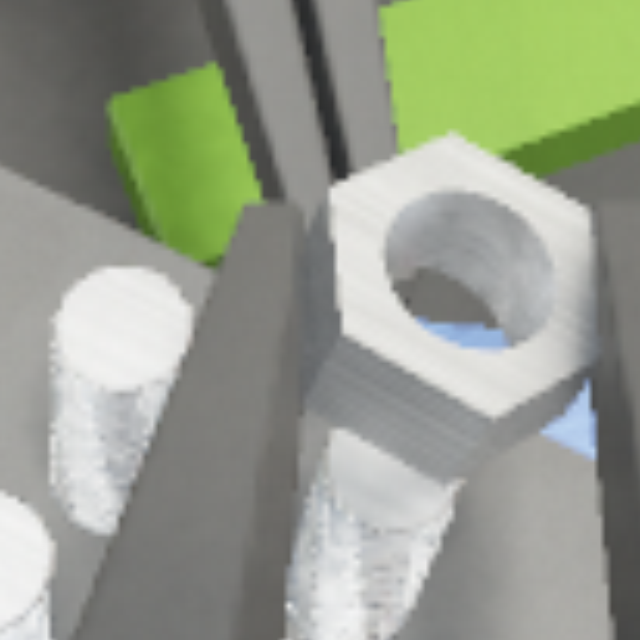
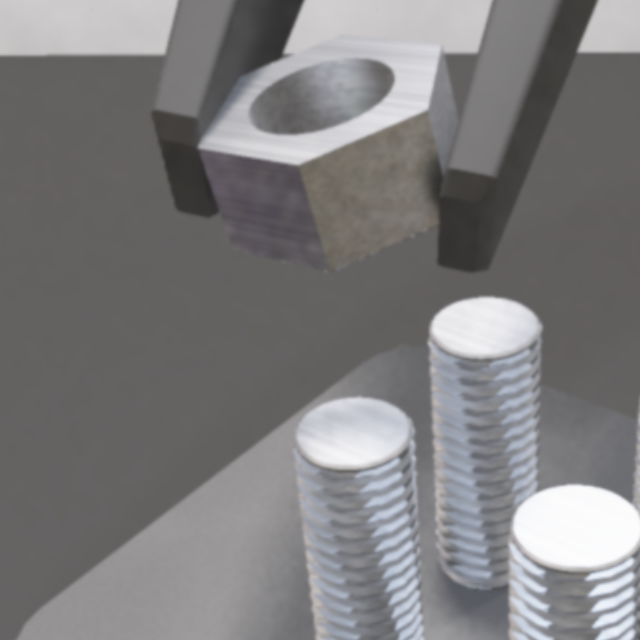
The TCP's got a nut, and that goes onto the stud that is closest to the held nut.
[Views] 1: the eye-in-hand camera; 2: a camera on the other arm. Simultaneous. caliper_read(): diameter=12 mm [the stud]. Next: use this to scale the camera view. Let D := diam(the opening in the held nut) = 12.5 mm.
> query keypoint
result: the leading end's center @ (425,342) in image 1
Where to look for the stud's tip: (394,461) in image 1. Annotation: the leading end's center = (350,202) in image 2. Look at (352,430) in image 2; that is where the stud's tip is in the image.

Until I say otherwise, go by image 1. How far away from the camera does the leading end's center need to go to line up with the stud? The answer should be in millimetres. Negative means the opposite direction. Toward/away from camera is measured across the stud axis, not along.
+1

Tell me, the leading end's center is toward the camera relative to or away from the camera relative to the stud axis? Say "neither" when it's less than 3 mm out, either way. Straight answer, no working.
neither

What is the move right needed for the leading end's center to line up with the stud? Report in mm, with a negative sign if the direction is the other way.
+1

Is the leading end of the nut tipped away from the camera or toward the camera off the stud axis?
Toward
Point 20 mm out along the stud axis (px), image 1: (432,353)
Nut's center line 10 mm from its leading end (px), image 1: (470,269)
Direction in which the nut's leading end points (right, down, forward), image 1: [-0.31, 0.66, 0.68]
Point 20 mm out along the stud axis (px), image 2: (337,247)
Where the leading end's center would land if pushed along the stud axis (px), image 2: (367,424)
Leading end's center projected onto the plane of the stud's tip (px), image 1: (380,473)

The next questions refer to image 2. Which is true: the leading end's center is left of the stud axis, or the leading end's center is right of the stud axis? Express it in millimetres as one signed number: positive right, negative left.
+1

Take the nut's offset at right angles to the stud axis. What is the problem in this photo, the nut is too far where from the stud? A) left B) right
B
